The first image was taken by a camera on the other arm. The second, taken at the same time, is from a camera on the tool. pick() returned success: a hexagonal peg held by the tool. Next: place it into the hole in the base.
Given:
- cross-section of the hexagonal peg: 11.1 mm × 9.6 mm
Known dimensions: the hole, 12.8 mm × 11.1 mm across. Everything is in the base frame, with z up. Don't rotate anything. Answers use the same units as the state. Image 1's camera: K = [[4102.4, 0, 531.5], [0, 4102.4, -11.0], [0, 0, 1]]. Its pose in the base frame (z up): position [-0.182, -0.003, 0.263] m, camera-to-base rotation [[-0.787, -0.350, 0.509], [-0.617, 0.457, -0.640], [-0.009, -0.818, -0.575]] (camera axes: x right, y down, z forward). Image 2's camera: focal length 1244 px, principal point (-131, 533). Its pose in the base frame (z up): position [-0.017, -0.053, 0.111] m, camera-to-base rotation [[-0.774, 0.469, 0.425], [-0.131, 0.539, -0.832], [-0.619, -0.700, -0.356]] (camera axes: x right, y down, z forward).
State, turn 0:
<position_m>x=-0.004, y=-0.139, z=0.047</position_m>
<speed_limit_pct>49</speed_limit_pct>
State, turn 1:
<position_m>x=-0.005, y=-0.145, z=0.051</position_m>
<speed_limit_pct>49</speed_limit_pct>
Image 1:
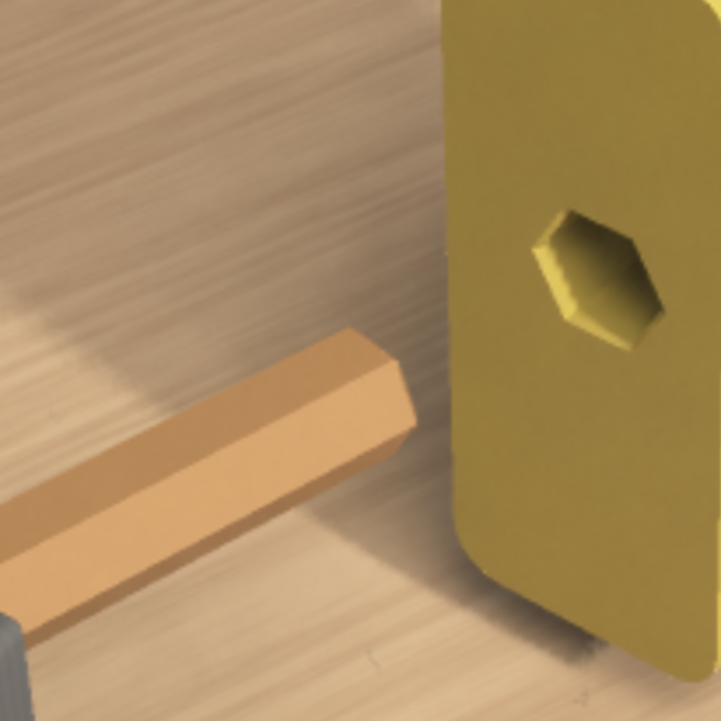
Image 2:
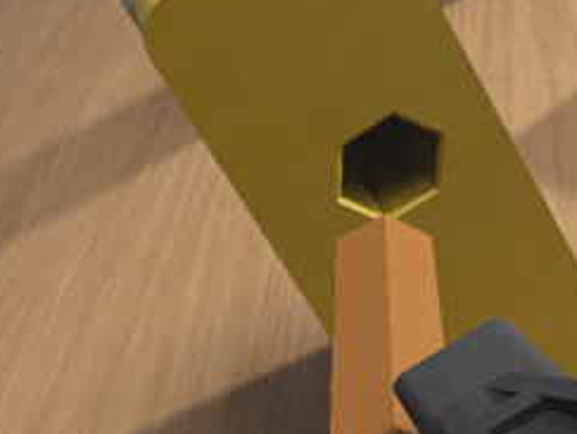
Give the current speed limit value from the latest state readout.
49%
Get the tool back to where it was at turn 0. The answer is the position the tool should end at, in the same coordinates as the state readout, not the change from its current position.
x=-0.004, y=-0.139, z=0.047
